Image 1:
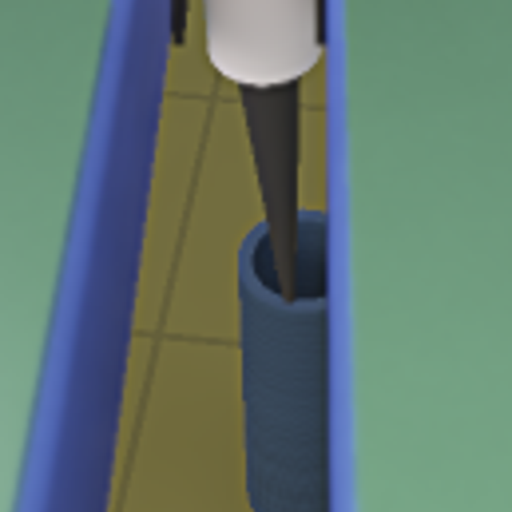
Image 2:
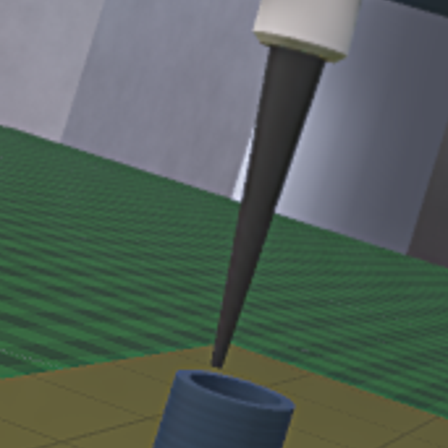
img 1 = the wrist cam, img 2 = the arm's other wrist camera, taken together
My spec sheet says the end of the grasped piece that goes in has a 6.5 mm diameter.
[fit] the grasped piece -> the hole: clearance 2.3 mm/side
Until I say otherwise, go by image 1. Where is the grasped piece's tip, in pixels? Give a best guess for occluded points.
x=289, y=299

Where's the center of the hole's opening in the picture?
x=303, y=259

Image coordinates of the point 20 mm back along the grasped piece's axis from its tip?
x=277, y=168

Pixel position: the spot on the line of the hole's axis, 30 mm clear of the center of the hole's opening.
x=302, y=64

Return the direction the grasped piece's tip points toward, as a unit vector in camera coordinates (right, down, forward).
[0.05, 0.77, 0.63]

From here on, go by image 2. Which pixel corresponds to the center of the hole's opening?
x=236, y=389

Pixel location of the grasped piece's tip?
x=216, y=366

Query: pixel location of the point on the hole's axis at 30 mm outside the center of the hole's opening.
x=312, y=143

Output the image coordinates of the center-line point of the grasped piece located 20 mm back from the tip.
x=261, y=192

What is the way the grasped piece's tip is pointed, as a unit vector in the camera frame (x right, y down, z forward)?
[-0.25, 0.97, -0.03]

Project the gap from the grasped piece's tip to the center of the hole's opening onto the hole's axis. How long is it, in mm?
3.2 mm

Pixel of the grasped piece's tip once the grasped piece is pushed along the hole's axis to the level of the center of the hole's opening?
x=207, y=394

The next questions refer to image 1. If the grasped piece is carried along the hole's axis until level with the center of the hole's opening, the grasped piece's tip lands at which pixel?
x=289, y=318

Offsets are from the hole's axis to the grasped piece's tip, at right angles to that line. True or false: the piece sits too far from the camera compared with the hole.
False

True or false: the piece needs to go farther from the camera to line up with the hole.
True

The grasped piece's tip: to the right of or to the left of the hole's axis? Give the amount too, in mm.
1.6 mm left

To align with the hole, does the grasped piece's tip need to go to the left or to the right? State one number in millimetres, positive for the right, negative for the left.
1.6

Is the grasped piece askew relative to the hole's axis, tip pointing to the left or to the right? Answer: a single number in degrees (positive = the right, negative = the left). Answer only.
3

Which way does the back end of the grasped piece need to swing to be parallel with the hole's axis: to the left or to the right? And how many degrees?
3° right

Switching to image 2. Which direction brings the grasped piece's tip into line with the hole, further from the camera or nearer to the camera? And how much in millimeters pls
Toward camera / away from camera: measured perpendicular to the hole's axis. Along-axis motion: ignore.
7.7 mm further

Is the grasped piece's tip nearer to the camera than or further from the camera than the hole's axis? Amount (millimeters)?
7.7 mm nearer
